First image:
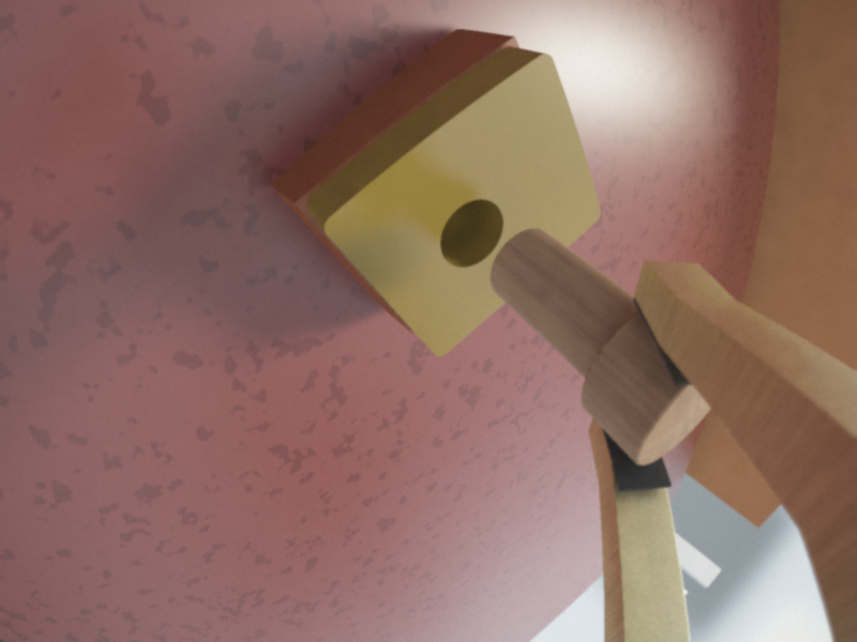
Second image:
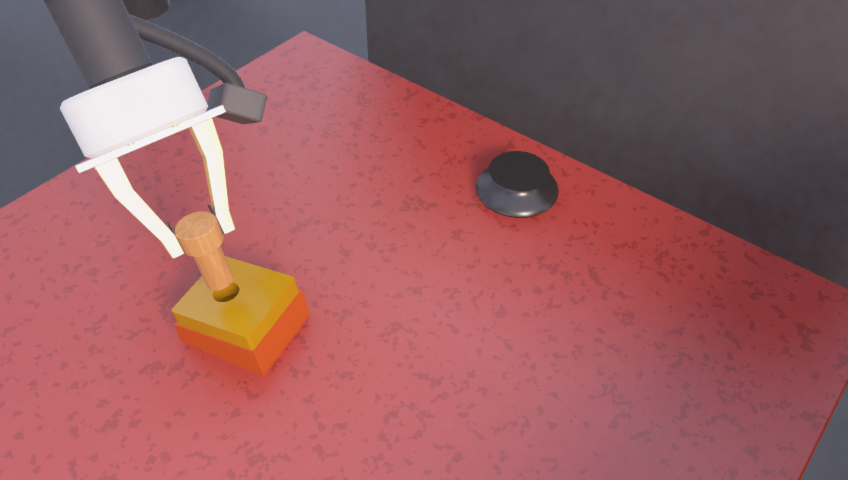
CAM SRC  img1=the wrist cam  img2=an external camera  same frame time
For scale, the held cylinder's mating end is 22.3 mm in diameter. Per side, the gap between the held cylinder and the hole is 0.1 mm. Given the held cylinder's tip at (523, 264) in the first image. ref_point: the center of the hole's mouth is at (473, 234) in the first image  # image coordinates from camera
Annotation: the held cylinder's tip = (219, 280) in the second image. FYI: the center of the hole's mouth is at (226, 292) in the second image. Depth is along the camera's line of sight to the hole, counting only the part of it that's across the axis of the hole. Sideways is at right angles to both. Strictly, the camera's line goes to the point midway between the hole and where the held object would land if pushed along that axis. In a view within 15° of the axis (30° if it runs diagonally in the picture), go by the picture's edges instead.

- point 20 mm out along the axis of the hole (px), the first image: (513, 265)
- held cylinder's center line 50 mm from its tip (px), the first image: (656, 377)
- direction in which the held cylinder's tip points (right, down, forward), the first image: [-0.47, -0.56, 0.68]
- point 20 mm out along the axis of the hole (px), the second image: (219, 275)
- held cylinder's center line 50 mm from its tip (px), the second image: (200, 235)
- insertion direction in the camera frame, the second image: [0.11, 0.73, 0.68]
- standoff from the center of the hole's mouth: 18.8 mm
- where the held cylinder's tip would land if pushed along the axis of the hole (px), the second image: (226, 296)
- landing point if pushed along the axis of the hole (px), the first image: (484, 235)
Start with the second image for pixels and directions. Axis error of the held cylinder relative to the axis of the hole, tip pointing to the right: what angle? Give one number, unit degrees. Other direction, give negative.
0.8
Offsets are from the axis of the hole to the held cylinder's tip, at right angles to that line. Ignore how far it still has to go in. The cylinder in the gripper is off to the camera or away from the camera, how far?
To the camera, 4.6 mm.
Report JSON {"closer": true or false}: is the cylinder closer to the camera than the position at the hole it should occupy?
{"closer": true}
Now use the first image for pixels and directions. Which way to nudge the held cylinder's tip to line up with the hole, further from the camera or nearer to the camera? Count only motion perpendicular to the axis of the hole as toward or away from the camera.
nearer
